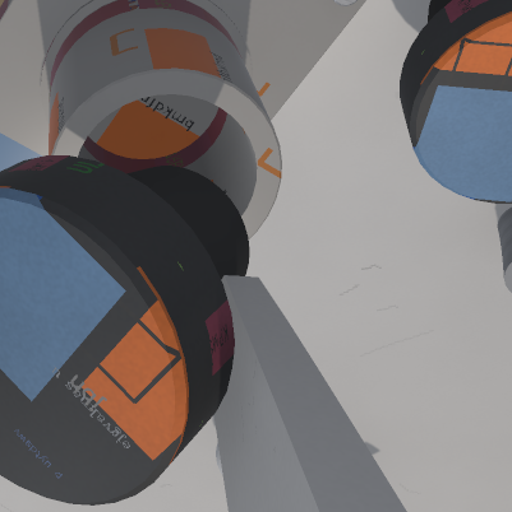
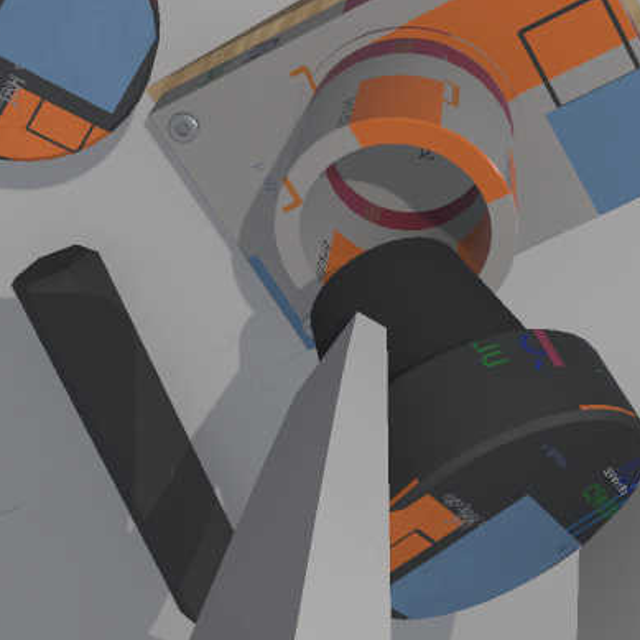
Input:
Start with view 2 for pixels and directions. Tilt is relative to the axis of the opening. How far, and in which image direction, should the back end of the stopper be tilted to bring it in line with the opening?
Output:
29.0° to the left
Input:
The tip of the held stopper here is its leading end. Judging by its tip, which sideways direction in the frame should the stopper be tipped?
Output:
Right
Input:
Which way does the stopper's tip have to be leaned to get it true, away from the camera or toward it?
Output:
Away
